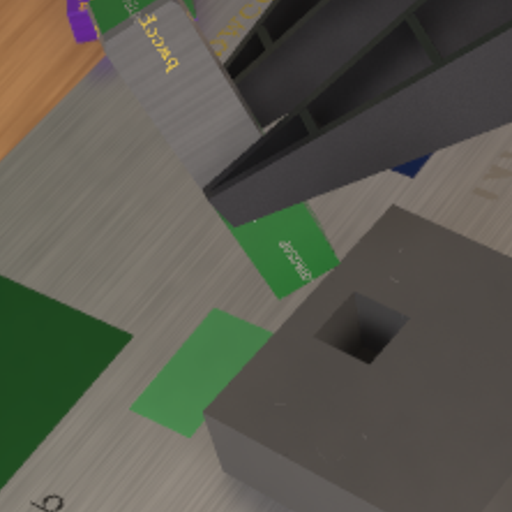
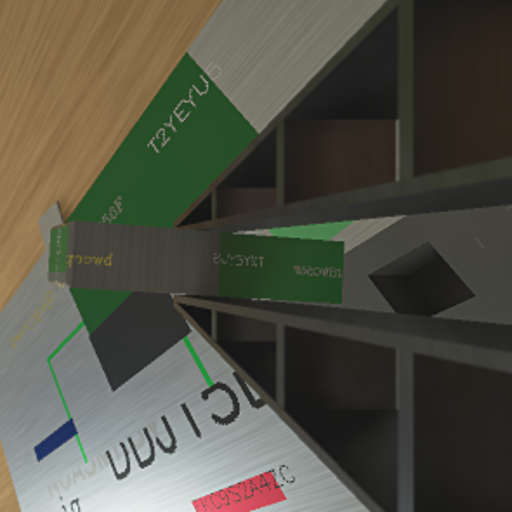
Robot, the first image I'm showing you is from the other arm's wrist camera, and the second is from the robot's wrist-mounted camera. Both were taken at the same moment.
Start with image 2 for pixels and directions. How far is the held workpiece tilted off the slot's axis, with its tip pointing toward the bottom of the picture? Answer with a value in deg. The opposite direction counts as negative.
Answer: 4.4

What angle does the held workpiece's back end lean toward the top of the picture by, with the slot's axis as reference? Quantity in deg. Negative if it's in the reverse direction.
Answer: 4.4
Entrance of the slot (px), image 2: [417, 285]
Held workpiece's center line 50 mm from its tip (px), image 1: [185, 87]
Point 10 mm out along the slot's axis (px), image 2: [394, 285]
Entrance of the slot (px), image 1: [361, 327]
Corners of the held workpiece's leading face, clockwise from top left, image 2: [300, 248], [344, 246], [341, 299], [298, 296]

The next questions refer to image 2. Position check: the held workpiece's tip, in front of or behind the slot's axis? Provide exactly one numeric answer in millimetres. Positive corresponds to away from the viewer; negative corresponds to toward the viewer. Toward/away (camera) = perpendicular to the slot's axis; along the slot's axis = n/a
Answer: 10

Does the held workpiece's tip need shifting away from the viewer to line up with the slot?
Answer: No
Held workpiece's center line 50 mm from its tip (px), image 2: [136, 260]
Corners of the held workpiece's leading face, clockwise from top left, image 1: [265, 259], [317, 227], [336, 266], [283, 298]

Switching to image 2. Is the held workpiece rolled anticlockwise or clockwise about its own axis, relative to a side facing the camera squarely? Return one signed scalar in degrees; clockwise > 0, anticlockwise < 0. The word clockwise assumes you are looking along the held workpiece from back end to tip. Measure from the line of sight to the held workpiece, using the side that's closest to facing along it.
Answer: -2.9
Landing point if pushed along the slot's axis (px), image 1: [315, 332]
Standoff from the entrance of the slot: 22 mm
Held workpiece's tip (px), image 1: [300, 262]
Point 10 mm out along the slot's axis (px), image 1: [356, 296]
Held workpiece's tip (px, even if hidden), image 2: [320, 272]

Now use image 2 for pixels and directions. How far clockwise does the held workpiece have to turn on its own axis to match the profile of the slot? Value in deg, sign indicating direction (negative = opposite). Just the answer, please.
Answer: -33.6

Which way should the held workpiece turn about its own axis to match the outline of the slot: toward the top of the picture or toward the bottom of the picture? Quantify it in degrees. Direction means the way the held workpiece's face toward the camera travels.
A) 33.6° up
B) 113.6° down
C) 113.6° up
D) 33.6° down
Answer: A

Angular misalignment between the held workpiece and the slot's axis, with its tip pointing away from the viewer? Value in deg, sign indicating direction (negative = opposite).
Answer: -15.7

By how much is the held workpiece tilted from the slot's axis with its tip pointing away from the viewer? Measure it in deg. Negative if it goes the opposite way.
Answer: -15.7
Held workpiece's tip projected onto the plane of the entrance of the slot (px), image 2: [371, 272]
